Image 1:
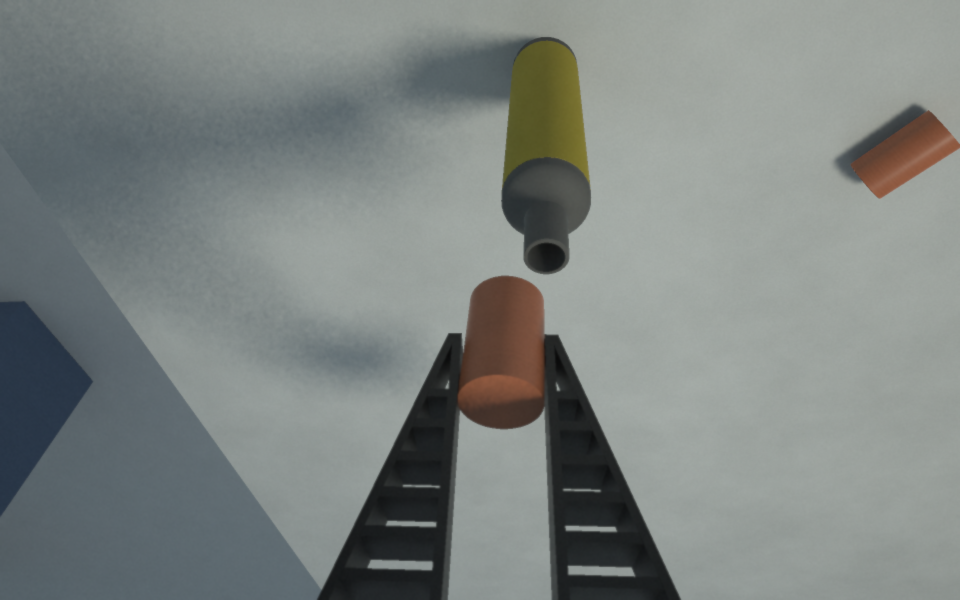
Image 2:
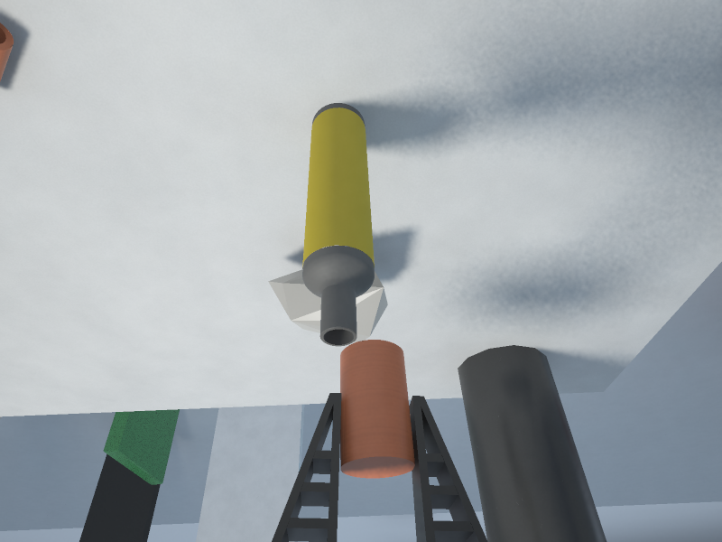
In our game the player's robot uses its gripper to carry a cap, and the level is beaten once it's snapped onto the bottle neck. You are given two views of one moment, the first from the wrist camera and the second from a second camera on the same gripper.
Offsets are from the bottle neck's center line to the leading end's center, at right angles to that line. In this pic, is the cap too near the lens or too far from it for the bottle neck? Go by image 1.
Too far
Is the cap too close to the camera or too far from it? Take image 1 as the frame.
Too far
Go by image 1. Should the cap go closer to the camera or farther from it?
Closer
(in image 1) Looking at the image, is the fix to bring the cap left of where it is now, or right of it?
The fix is to bring it right.
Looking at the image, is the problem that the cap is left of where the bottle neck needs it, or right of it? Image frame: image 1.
It's left of it.
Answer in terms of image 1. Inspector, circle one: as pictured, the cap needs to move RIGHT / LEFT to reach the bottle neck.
Right
